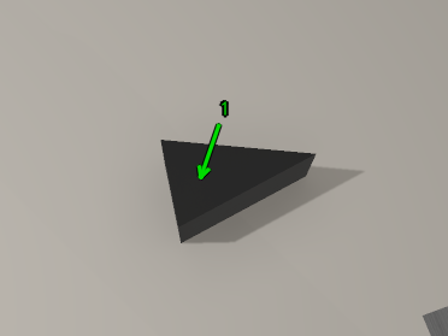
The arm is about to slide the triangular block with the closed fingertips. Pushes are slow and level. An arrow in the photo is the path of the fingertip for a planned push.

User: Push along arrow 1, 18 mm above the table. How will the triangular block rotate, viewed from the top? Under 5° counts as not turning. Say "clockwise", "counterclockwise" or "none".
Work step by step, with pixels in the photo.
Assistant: The push goes from [218, 125] to [200, 177].
In the photo, it goes mostly down.
The center of mass is at [217, 184].
The push's line passes left of the center of mass.
Pushing down, left of the center of mass, turns it counterclockwise.
Answer: counterclockwise
